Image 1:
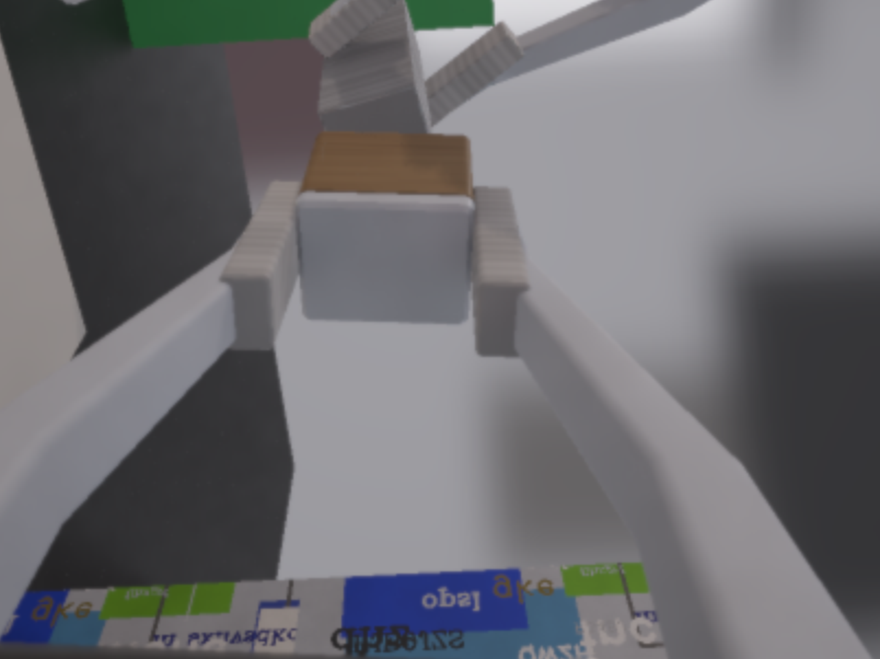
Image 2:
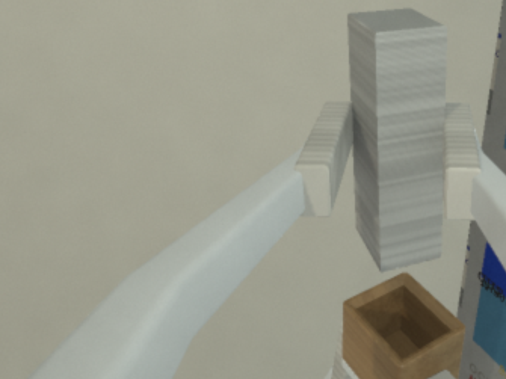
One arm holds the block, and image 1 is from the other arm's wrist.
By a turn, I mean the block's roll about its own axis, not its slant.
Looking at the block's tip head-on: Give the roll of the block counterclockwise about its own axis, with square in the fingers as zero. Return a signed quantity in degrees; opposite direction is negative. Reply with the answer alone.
-24

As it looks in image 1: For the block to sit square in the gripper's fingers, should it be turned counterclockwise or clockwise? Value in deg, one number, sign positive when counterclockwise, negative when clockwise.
24

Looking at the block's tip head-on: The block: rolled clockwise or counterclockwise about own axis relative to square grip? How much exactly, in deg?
Clockwise, 24°
